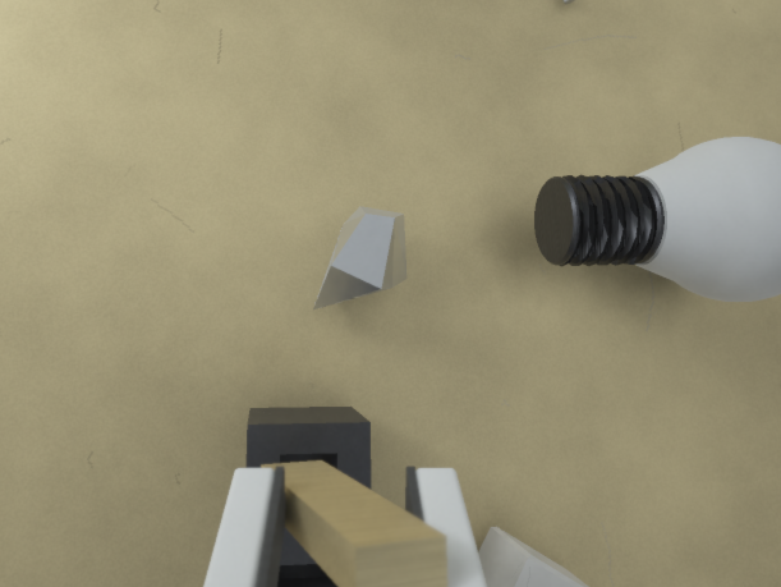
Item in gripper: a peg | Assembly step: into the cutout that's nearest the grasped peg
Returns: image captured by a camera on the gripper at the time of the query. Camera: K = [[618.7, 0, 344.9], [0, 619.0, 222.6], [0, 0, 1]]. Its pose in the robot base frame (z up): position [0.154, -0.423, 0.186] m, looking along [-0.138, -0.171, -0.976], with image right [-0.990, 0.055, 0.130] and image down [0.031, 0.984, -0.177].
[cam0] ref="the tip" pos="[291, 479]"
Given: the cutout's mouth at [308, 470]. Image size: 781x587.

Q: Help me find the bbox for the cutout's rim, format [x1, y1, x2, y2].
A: [279, 453, 337, 487]

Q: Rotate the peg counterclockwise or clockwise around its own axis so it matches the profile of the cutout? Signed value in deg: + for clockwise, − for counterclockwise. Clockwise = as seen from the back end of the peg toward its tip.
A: 0

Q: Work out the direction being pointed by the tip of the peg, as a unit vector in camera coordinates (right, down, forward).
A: [-0.35, 0.16, 0.92]

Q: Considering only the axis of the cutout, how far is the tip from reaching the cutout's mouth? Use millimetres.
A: Hard to tell from nearly end-on: about 6 to 22 mm. A look from the side would settle it.

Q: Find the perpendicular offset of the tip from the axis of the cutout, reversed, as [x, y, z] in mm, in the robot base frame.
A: [-4.4, 0.9, 0.0]

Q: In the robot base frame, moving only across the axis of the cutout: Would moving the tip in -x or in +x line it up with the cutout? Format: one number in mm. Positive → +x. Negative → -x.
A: -4.4

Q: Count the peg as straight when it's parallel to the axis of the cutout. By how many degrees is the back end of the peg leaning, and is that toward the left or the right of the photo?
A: 13°, toward the right.

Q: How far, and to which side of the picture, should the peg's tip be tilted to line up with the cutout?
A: 13° to the right

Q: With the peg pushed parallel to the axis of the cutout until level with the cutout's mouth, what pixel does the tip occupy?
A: [289, 467]

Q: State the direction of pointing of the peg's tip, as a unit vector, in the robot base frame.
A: [0.22, -0.02, -0.97]

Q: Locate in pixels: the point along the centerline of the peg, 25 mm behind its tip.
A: [330, 510]

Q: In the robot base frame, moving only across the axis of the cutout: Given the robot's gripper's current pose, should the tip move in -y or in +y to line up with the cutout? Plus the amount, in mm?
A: +y, 0.9 mm

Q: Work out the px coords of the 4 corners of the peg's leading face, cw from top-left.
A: [261, 464], [321, 460], [321, 494], [260, 500]

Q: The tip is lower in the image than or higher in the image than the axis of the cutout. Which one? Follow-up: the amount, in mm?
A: Higher, 0.7 mm
